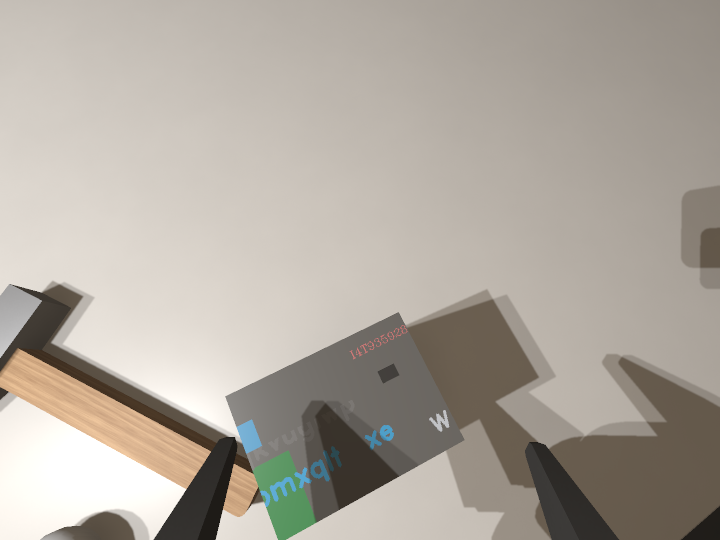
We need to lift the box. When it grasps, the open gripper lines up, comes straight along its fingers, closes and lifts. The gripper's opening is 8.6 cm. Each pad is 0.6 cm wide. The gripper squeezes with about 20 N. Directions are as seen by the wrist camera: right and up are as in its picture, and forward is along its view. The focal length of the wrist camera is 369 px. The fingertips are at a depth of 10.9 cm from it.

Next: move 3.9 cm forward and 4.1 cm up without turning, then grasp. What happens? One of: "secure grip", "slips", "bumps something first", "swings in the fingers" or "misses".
misses

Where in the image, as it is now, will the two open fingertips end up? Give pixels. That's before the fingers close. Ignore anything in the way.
(268, 293) and (482, 298)

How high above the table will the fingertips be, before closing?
10.0 cm
